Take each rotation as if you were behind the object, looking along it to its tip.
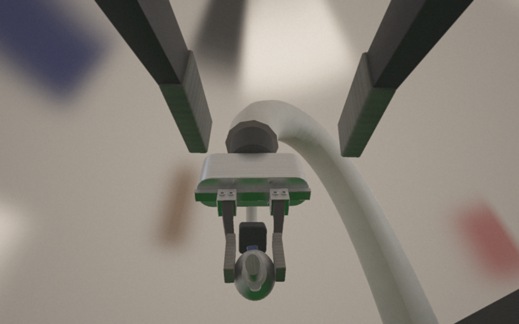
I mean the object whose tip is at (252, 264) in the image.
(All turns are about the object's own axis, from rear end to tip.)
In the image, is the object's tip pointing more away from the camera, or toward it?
Toward
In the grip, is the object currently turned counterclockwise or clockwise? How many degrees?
Clockwise, 4°
